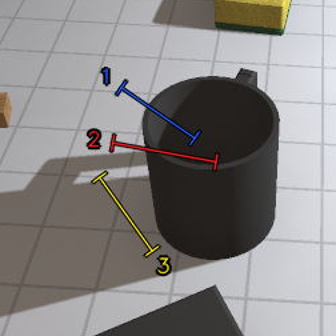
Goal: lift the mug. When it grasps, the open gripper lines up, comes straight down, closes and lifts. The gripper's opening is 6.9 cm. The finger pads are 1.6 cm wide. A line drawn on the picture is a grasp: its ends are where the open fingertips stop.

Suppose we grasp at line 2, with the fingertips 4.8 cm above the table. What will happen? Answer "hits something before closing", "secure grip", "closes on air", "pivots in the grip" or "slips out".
secure grip
